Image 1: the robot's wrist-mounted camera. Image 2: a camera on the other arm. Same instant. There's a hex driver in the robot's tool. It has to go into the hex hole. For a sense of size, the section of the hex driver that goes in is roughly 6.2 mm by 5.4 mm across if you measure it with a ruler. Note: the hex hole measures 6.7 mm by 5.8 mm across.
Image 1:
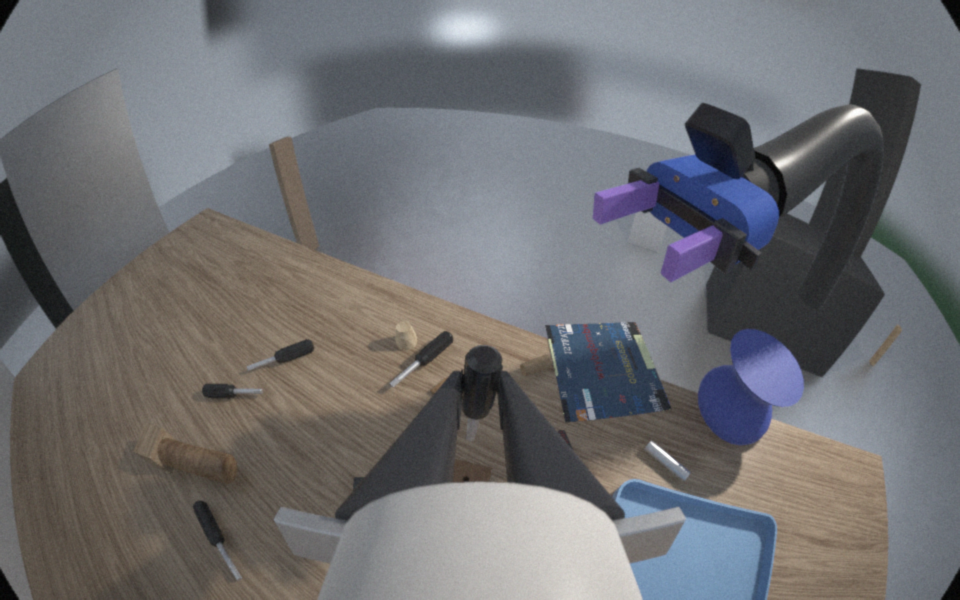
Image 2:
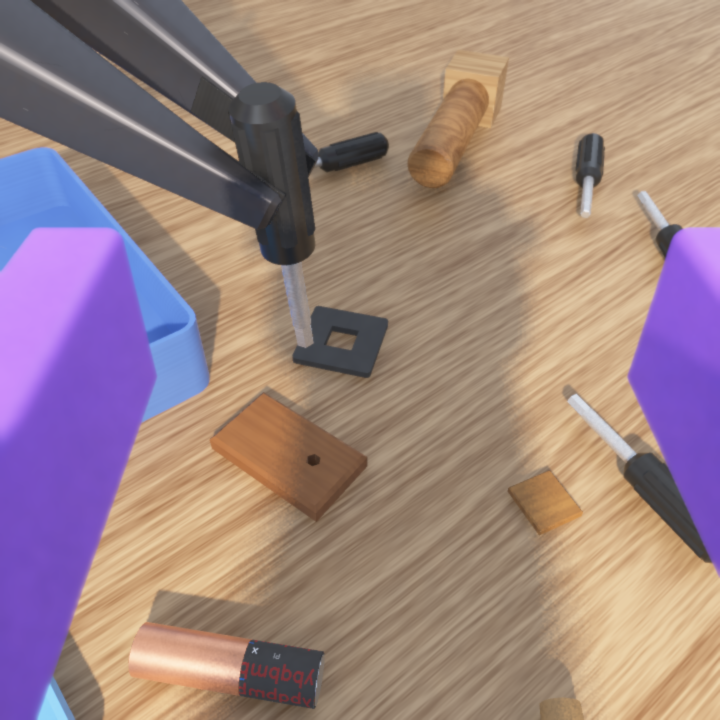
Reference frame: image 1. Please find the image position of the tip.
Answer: (470, 437)

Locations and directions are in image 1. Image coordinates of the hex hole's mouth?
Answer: (466, 479)

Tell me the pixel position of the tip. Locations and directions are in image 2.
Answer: (305, 341)

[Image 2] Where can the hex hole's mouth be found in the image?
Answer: (313, 460)

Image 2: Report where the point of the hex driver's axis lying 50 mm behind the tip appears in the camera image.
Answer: (284, 228)

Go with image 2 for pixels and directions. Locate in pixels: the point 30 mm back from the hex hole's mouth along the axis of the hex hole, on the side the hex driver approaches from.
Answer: (309, 416)

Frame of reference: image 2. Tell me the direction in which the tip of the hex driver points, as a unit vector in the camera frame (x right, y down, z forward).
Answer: [0.06, 0.62, 0.78]

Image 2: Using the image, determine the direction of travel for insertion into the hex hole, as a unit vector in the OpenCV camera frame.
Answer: [0.00, 0.68, 0.73]

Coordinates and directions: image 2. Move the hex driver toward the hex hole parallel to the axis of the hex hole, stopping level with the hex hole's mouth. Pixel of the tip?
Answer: (315, 472)

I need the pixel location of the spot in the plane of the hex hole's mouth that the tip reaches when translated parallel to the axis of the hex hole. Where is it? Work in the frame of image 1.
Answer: (472, 475)

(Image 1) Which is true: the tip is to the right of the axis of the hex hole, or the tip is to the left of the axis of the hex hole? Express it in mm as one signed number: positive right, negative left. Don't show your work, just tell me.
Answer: +6

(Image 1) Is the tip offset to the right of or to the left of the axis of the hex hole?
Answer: Right

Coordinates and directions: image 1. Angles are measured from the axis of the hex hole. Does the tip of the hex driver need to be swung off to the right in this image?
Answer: Yes.

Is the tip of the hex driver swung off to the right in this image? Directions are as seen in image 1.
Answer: No.

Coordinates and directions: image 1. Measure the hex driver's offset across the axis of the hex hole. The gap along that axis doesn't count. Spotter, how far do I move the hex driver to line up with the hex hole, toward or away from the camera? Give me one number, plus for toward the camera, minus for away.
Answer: +3 mm

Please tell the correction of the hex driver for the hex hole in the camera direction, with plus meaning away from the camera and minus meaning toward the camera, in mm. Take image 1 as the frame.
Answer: -3 mm

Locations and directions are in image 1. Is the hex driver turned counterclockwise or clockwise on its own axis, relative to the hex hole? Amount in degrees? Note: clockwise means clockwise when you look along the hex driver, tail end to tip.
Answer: Counterclockwise, 15°

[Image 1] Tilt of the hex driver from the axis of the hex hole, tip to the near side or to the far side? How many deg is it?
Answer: Far side, 2°

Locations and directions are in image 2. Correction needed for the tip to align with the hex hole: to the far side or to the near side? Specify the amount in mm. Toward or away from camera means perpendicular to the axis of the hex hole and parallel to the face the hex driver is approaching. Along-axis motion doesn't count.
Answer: Far side, 6 mm

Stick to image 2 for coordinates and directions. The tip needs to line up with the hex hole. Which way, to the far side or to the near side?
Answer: Far side

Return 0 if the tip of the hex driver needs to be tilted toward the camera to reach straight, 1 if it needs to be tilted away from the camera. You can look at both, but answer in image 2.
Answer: 0

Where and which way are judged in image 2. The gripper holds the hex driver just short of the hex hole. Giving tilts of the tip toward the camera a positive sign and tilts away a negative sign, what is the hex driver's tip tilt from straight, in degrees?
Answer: -4°
